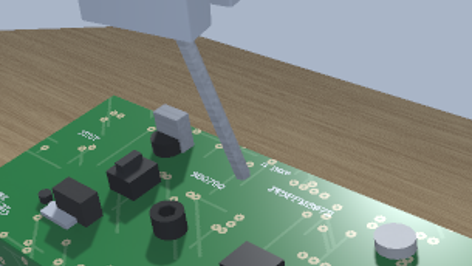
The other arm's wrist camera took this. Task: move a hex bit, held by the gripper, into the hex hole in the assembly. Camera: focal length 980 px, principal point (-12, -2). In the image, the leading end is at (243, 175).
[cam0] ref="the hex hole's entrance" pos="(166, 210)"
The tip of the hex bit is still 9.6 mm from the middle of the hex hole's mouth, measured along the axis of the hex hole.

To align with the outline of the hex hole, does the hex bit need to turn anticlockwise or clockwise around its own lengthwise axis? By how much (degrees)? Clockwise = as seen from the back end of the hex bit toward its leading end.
Unclear from this view: probably between 33° clockwise and 6° anticlockwise. A closer look or another angle would help.
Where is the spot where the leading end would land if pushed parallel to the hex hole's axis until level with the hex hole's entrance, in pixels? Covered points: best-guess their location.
(250, 214)
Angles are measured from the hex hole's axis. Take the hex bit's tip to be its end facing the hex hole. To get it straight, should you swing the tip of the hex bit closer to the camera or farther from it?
closer
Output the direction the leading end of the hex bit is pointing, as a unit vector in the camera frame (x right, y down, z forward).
[0.42, 0.74, 0.52]
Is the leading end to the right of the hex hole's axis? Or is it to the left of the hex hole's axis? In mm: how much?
Right, 16.2 mm
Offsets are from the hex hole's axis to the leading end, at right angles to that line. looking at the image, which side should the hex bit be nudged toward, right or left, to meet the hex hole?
left
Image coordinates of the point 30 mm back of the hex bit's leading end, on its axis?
(196, 66)
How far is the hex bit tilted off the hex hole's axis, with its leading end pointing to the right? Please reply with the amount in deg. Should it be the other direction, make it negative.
10
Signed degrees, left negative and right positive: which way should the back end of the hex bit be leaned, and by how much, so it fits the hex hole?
+10°
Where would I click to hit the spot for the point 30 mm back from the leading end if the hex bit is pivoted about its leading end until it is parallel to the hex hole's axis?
(220, 41)
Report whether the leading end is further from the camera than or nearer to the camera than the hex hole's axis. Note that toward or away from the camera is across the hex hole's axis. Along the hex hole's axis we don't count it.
Nearer
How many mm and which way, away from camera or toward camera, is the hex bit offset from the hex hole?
5.2 mm toward the camera.
